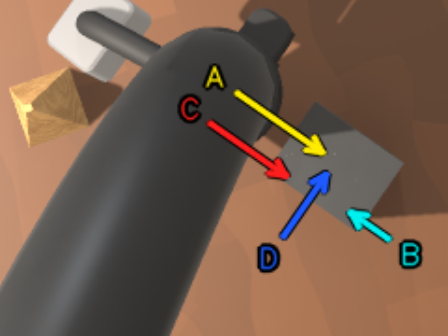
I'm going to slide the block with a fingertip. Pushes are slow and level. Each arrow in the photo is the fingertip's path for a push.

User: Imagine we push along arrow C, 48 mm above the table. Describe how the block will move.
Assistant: It slides, and turns counterclockwise by about 10° (seen from above).

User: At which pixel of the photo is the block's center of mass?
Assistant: [335, 163]

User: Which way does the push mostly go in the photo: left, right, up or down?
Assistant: right

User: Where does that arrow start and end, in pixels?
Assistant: From [210, 123] to [285, 175]
